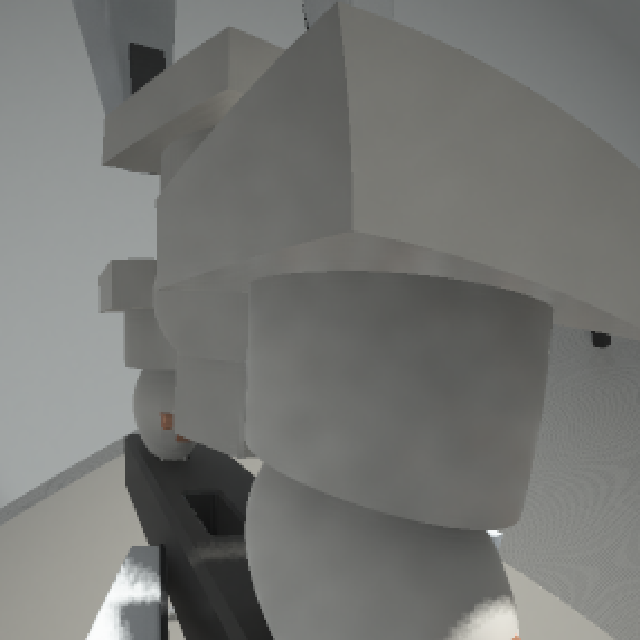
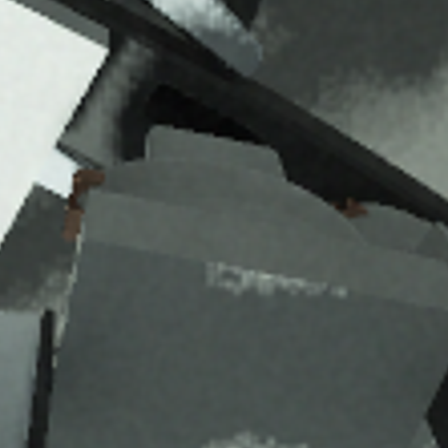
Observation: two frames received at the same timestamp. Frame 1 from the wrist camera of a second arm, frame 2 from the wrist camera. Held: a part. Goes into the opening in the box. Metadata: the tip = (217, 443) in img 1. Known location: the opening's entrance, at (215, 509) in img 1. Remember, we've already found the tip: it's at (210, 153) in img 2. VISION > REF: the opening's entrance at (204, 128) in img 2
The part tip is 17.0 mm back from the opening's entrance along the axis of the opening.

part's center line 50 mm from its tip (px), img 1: (229, 234)
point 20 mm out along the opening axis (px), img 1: (217, 431)
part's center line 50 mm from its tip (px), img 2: (228, 270)
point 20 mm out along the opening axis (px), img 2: (211, 158)
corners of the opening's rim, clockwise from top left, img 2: (160, 81), (267, 141), (246, 173), (139, 115)
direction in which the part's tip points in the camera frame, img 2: [0.05, -0.57, 0.82]
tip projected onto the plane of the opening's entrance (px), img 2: (204, 128)
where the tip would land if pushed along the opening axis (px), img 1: (215, 509)
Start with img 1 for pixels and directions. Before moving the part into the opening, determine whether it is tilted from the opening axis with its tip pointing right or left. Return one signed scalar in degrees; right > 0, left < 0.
-3
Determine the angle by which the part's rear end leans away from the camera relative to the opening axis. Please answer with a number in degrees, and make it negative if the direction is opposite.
1
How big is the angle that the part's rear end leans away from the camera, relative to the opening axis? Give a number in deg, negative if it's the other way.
1
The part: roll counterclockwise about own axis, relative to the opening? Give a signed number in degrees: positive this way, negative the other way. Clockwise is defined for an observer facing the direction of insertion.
18
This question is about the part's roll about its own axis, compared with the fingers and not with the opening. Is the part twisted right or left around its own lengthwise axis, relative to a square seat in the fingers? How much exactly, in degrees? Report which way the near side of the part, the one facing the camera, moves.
left, 8°
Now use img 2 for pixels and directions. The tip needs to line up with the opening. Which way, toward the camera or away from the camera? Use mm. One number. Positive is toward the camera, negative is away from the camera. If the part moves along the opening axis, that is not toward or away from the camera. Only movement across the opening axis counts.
0
